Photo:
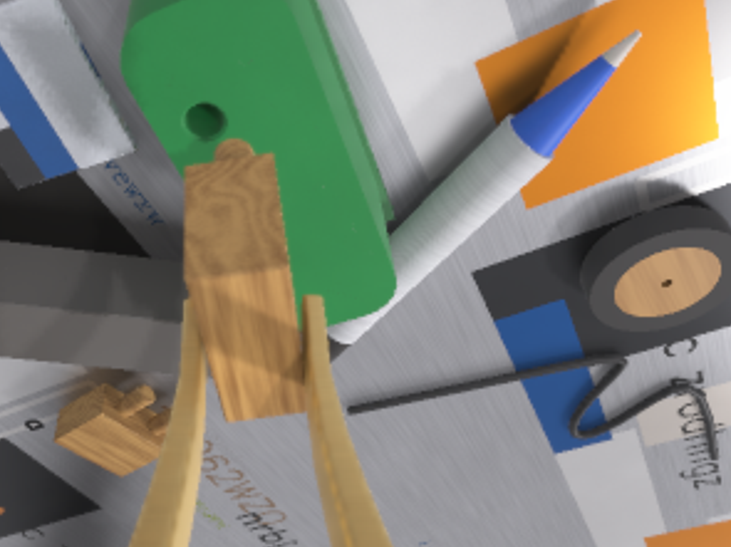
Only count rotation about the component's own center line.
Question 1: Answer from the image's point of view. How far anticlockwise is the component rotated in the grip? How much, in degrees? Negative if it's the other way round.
7
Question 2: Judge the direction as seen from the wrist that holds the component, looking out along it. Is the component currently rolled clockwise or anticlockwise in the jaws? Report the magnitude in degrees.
Anticlockwise, 7°
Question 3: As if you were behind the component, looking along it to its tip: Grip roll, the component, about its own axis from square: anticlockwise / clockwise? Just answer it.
Anticlockwise
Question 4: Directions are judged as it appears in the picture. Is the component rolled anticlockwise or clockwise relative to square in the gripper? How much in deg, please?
Anticlockwise, 7°
